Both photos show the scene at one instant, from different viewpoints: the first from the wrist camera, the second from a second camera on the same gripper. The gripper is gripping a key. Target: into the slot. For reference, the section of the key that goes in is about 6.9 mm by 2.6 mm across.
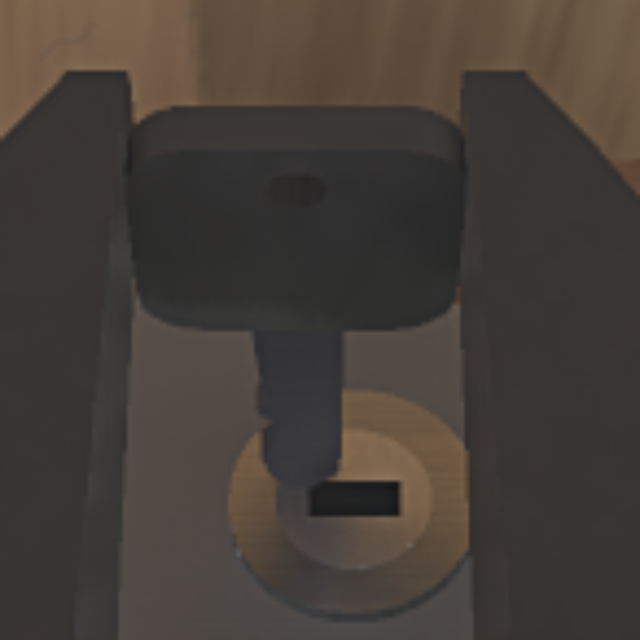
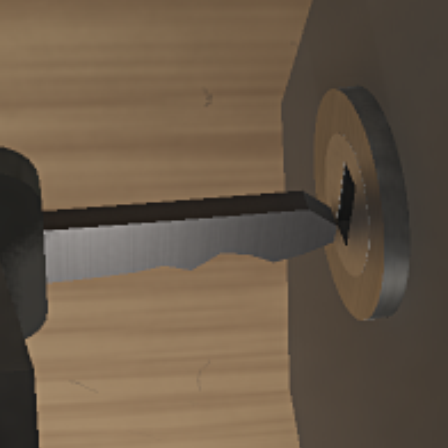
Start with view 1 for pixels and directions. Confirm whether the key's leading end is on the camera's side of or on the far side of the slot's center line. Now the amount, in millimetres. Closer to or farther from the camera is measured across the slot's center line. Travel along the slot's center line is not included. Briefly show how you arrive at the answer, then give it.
View 1: leading end at (298, 474), slot at (353, 498)
View 2: leading end at (332, 224), slot at (346, 204)
Let g be the gap along the axis, d the offset away from view 1's camera, and s the offset to the right in view 1
s ≈ -4.4 mm
In view 1 it looks 2.3 mm out along the axis: 0.41 g + 0.91 d + 0.03 s = 2.3
In view 2 it looks 1.6 mm out along the axis: 0.96 g + 0.21 d - 0.18 s = 1.6
Solving: g = 0.3 mm, d = 2.5 mm
Answer: Far side, 2.5 mm
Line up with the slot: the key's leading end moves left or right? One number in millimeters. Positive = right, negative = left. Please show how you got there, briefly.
Leading end at (298, 474), slot at (353, 498)
Gap along the axis ≈ 0.2 mm
Pushed straight in, it lands at (298, 475)
Its miss has a component of 53.3 px left
Scale that way ≈ 12.11 px/mm
Offset = 53.3 / 12.11 = 4.4 mm
Answer: 4.4
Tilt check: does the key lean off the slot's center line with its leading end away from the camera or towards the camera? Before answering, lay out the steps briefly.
If it were straight, the key would be seen about 25° from end-on
It's seen about 27° from end-on
Its tail end leans 27 - 25 = 2° away from the camera, so its leading end points towards the camera
Answer: Towards
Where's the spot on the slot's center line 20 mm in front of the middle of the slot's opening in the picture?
(347, 391)
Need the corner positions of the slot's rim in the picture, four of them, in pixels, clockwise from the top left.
(308, 481), (400, 480), (400, 516), (307, 516)
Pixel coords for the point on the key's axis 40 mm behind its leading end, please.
(296, 208)
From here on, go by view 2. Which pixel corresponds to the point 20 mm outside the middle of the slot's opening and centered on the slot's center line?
(125, 235)
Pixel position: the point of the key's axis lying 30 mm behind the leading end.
(9, 250)
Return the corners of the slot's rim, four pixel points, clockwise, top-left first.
(345, 160), (356, 186), (347, 247), (336, 221)
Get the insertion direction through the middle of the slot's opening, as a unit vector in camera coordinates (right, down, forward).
[0.99, -0.13, -0.06]
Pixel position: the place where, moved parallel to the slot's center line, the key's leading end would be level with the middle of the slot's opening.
(334, 224)
